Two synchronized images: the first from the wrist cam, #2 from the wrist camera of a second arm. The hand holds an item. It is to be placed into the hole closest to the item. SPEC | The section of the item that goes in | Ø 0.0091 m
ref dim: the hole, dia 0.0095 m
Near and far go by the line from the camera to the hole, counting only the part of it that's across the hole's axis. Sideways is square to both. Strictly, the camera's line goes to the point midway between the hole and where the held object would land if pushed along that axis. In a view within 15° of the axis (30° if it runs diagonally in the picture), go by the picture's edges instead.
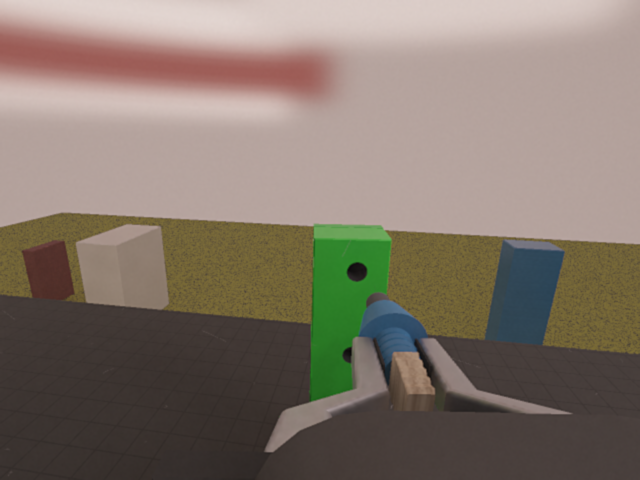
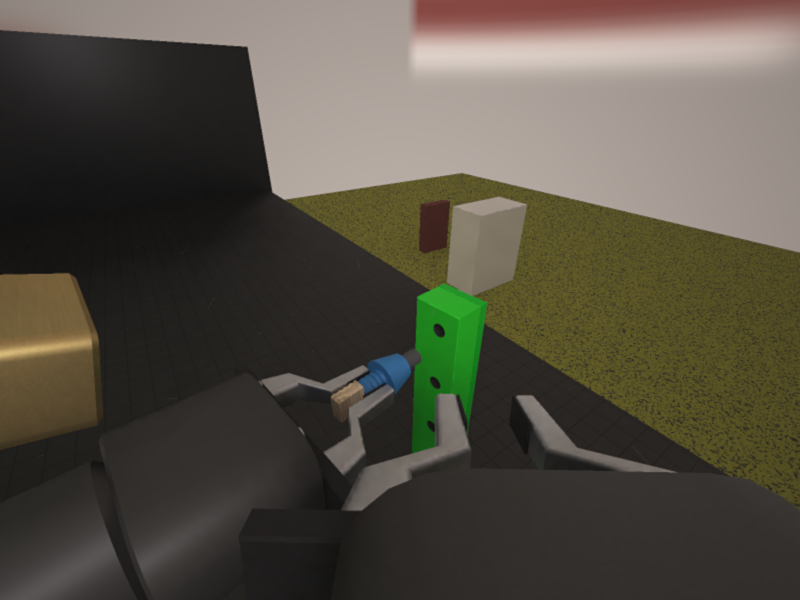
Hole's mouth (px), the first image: (357, 272)
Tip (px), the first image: (377, 302)
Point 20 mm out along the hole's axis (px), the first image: (363, 290)
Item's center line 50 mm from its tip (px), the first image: (412, 400)
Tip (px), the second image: (416, 355)
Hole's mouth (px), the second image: (439, 330)
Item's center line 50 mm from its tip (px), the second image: (344, 404)
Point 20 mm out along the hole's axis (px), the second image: (416, 344)
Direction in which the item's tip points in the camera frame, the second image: [0.72, -0.38, 0.57]
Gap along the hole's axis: 25 mm
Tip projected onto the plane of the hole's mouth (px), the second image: (445, 337)
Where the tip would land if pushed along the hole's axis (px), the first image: (367, 277)
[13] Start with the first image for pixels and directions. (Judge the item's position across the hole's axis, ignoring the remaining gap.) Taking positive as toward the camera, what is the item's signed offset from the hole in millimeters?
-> -4 mm
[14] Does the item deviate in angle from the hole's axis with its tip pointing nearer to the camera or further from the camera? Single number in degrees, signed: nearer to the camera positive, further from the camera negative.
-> 2
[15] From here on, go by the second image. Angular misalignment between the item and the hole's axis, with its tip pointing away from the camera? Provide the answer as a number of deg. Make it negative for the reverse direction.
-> -2
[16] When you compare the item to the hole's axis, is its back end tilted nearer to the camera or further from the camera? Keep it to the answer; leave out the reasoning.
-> Further
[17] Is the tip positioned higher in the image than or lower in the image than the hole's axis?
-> Lower
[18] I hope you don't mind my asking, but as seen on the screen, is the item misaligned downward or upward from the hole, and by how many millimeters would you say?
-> Downward, 5 mm
